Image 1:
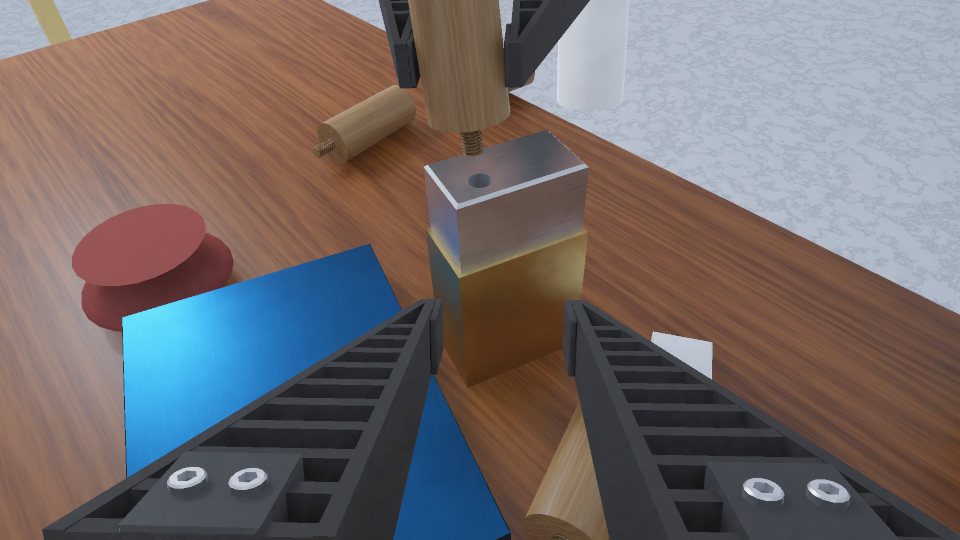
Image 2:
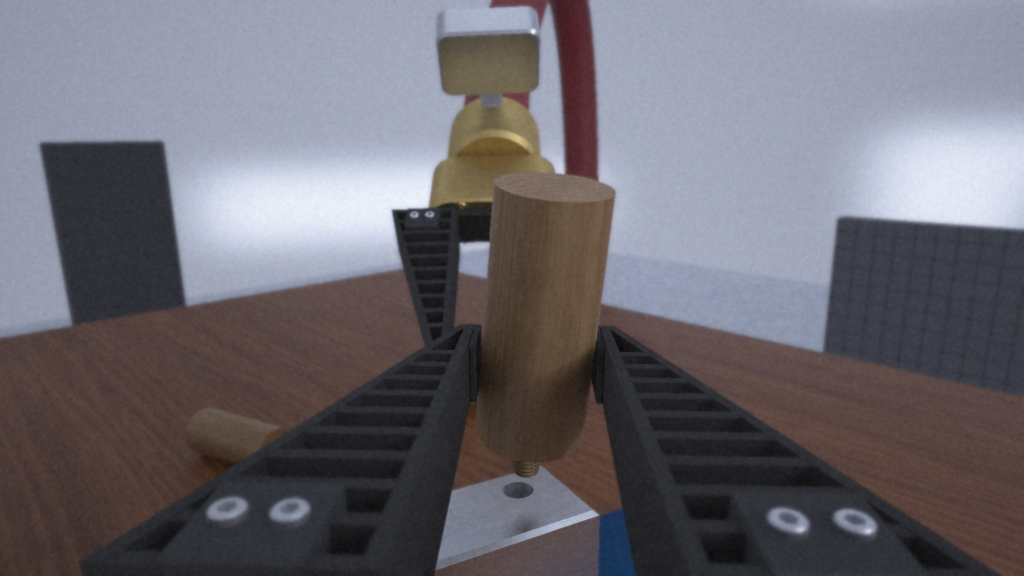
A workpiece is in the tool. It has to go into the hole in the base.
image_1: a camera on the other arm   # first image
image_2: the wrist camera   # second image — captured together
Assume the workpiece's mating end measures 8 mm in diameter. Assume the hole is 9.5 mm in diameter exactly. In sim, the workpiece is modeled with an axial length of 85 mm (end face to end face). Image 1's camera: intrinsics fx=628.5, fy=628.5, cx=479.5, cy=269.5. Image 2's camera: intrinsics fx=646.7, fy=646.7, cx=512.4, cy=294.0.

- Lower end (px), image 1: [473, 153]
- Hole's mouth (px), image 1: [479, 180]
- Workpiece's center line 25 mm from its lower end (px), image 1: [465, 88]
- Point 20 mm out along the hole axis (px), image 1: [478, 135]
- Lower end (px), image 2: [525, 470]
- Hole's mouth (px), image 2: [517, 490]
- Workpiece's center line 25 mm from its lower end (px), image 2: [532, 396]
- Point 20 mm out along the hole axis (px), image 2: [517, 429]
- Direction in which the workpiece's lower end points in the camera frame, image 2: [-0.08, 0.92, 0.39]
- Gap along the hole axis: 9 mm
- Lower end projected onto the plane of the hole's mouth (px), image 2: [525, 498]
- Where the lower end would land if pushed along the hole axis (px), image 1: [474, 173]
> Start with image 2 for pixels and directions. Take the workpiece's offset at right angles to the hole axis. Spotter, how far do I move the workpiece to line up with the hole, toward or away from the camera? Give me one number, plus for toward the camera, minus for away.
-5 mm
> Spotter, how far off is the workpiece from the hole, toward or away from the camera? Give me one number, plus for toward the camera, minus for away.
+5 mm
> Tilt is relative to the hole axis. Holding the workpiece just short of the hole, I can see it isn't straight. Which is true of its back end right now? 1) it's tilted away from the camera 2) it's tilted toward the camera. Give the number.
2
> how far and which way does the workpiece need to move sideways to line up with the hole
2 mm left
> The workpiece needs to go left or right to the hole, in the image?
Left
